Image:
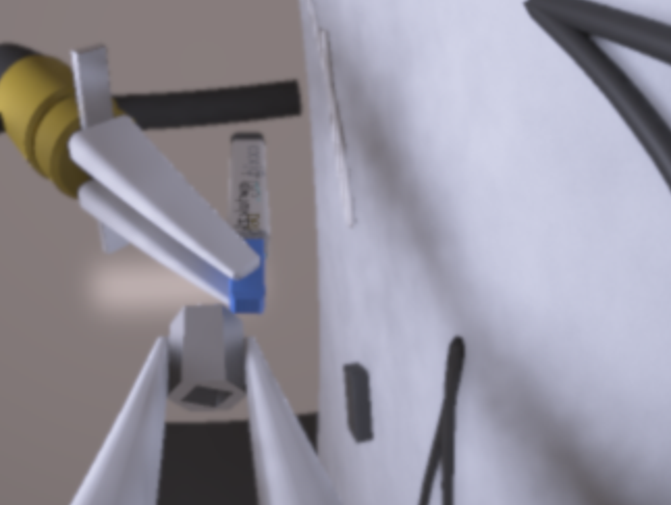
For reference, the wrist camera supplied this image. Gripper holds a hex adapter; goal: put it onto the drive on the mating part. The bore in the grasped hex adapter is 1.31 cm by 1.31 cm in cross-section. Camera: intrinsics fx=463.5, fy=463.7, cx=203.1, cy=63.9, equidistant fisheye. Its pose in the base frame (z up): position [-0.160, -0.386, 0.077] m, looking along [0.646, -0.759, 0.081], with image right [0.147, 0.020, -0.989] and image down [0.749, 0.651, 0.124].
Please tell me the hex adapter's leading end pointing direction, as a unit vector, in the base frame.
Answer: [0.32, -0.95, 0.03]
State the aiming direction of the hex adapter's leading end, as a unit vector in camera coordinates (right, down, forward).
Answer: [0.00, -0.37, 0.93]
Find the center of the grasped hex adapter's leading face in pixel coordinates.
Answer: [206, 322]
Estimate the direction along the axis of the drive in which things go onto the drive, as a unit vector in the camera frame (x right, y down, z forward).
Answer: [0.08, -0.36, 0.93]
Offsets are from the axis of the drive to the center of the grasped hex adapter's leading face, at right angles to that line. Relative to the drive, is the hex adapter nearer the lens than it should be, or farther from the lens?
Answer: Farther
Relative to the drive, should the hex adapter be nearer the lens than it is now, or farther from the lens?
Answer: Nearer
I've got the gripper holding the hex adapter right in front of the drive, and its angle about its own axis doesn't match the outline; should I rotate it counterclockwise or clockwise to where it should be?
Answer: Rotate it 26° counterclockwise.
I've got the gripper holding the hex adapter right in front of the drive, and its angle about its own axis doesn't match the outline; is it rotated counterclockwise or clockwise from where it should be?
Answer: It's rotated 26° clockwise from where it should be.
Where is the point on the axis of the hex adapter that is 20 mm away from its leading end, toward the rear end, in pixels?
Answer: [206, 368]
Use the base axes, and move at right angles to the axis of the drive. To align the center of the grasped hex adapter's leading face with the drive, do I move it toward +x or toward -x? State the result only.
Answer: -x
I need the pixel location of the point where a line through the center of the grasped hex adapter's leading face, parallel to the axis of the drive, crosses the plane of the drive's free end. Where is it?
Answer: [206, 317]
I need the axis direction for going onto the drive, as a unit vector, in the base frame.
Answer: [0.34, -0.94, -0.05]
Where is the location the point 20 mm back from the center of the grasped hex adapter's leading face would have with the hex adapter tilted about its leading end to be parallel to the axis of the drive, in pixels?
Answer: [201, 367]
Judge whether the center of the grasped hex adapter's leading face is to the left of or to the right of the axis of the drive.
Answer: left
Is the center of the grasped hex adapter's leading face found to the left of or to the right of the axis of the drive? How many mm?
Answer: 14 mm left
